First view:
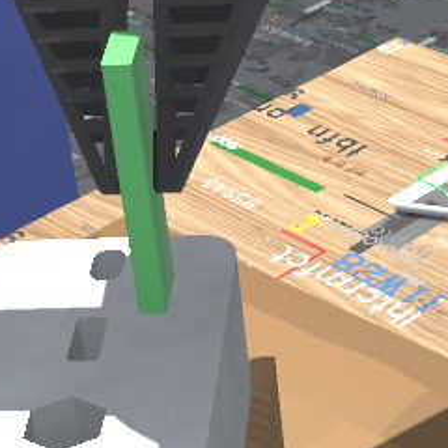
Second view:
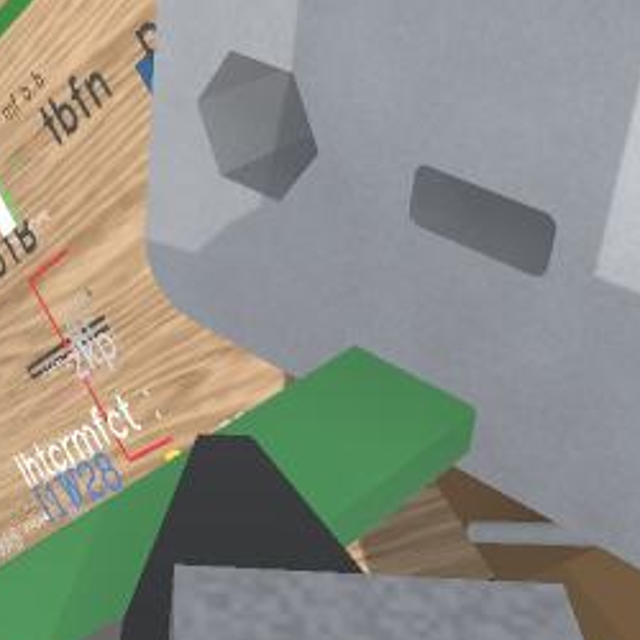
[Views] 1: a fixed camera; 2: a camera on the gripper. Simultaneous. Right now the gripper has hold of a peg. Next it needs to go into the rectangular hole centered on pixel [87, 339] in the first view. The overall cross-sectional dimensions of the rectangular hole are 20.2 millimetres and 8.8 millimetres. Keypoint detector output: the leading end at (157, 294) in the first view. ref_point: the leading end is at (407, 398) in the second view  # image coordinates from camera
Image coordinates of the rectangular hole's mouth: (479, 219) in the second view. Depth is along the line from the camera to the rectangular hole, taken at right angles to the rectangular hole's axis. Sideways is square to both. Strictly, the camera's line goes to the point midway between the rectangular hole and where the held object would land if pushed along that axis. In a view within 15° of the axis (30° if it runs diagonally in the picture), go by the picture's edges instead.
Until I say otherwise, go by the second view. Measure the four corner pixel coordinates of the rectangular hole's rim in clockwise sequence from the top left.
(416, 161), (559, 217), (545, 281), (407, 221)

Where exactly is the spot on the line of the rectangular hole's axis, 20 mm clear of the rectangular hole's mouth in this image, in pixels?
(386, 273)

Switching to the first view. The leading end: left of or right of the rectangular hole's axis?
right

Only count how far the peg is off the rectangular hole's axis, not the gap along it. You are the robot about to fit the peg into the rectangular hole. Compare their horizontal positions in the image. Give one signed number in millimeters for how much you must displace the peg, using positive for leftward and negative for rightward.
+20 mm

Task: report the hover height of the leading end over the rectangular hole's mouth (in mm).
13

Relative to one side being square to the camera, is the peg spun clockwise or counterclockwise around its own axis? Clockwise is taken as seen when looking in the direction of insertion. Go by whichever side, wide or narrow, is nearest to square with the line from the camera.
clockwise

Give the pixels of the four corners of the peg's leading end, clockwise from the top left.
(147, 274), (175, 274), (166, 313), (138, 314)

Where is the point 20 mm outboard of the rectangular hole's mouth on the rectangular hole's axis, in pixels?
(76, 277)

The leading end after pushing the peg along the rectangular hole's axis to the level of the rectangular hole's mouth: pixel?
(162, 333)

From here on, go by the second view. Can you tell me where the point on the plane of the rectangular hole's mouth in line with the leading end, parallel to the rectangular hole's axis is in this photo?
(463, 359)

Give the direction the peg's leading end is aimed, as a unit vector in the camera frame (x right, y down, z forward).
[0.70, -0.30, 0.65]

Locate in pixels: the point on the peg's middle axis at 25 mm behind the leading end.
(281, 486)

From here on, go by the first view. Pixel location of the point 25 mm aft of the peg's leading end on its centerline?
(145, 213)

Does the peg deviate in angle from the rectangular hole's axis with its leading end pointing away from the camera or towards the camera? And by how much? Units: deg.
0.0°
